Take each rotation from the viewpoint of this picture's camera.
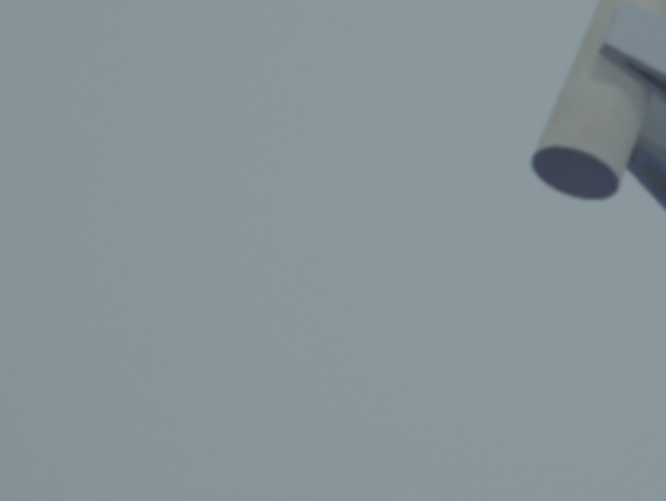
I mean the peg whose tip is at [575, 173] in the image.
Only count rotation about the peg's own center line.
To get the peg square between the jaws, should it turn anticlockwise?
No
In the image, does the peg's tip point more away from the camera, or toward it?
Toward
